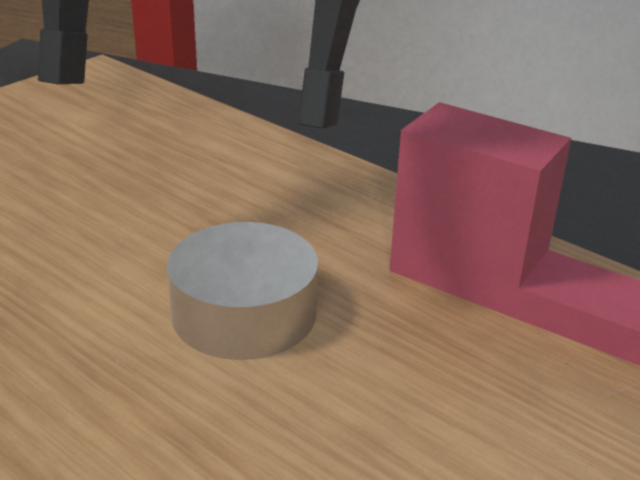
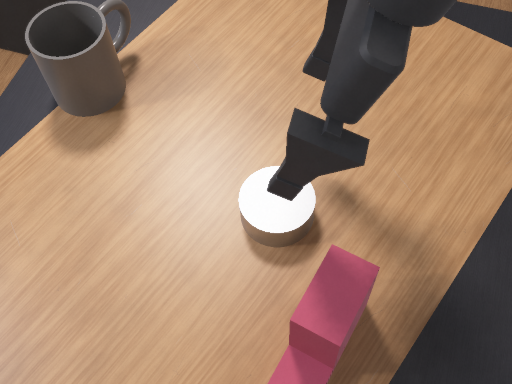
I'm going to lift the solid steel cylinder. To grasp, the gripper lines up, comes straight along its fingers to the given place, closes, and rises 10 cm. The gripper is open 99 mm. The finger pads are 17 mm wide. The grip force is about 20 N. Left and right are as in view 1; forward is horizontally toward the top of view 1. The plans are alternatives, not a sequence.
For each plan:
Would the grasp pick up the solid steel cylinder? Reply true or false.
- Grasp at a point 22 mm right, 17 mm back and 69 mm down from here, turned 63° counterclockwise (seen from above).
true
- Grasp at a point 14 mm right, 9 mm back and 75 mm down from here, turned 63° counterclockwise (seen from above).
true
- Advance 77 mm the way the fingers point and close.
false
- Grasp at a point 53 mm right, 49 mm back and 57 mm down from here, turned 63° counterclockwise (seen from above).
false
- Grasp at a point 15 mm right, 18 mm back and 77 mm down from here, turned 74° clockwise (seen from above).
true
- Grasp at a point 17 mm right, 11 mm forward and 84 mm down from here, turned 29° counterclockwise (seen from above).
false
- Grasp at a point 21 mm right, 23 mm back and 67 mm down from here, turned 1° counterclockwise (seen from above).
true
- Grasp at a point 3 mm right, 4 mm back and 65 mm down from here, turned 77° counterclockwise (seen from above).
false
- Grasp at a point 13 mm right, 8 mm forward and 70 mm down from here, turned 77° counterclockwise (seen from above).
false
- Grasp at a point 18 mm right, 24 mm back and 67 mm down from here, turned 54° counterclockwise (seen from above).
true
